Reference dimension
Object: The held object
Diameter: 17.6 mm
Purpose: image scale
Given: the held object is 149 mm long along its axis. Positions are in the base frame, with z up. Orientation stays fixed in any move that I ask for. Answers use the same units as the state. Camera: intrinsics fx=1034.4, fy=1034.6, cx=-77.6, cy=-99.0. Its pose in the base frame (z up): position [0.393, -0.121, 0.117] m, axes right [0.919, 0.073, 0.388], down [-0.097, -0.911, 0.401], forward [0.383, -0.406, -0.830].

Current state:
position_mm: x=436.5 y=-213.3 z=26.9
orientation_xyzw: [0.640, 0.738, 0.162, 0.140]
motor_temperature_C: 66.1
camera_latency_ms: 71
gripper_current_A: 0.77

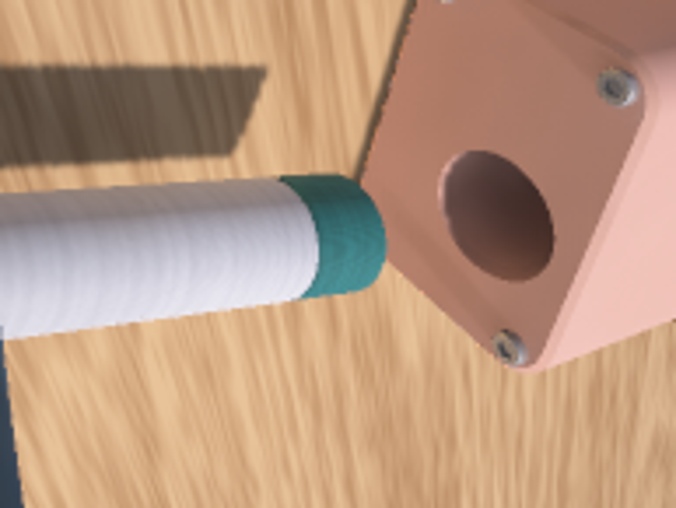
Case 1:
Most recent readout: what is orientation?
[0.640, 0.738, 0.162, 0.140]

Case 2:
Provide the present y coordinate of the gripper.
-213.3

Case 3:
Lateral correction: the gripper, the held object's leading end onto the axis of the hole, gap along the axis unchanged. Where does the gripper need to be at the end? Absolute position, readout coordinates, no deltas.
x=436.5 y=-215.3 z=30.3
